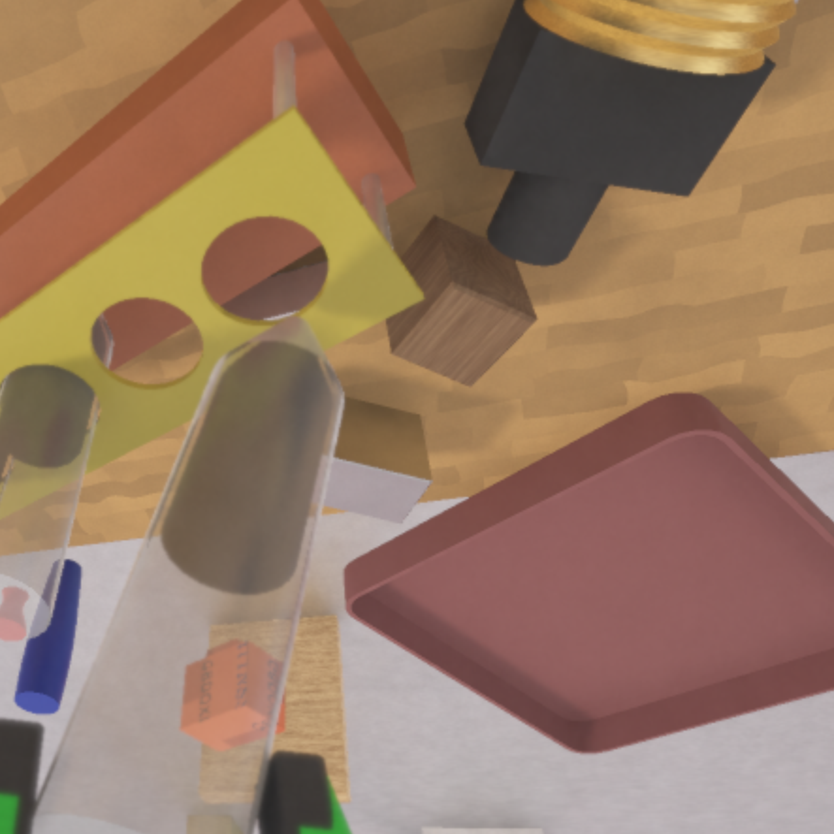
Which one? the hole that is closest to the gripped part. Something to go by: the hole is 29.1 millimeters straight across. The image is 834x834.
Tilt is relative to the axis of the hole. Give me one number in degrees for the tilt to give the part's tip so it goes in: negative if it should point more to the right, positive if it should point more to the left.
+11°
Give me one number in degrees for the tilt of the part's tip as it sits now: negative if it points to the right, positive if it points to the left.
-11°
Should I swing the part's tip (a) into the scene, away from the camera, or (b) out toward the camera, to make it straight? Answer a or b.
b
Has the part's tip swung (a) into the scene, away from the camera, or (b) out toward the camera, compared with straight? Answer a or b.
a
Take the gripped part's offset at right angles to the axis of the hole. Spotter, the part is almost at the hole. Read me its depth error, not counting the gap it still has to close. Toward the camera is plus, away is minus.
-9.6 mm
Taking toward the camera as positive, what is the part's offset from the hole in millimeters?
-9.6 mm
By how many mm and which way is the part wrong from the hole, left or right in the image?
7.1 mm right
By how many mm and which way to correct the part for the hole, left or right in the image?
7.1 mm left
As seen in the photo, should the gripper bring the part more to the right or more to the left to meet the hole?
It should bring it more to the left.
